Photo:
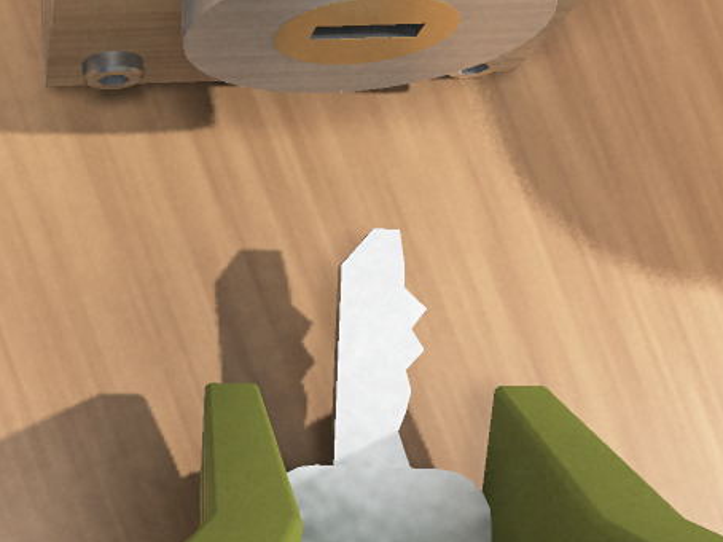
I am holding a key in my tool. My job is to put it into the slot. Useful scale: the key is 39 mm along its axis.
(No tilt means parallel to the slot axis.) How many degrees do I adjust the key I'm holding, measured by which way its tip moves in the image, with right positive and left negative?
-6°

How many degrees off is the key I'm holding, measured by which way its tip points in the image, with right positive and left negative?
6°

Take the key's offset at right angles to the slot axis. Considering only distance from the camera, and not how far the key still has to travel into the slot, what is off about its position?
It is too far from the camera

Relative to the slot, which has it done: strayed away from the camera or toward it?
away

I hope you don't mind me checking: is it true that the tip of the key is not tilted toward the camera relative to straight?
No

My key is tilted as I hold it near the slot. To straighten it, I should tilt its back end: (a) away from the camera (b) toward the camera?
b

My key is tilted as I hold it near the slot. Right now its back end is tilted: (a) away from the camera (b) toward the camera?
a
